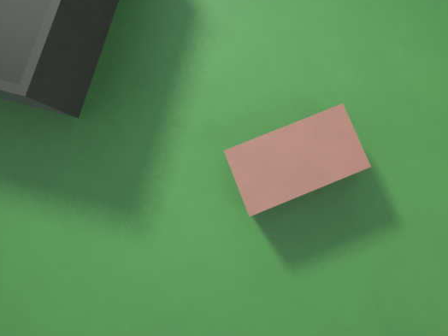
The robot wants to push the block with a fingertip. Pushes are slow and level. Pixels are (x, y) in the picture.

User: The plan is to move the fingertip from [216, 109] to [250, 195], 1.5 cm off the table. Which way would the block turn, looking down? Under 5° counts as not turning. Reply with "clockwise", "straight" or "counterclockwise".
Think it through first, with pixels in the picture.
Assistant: In the picture, it goes mostly down.
The center of mass is at [295, 160].
The push's line passes left of the center of mass.
Pushing down, left of the center of mass, turns it counterclockwise.
Answer: counterclockwise
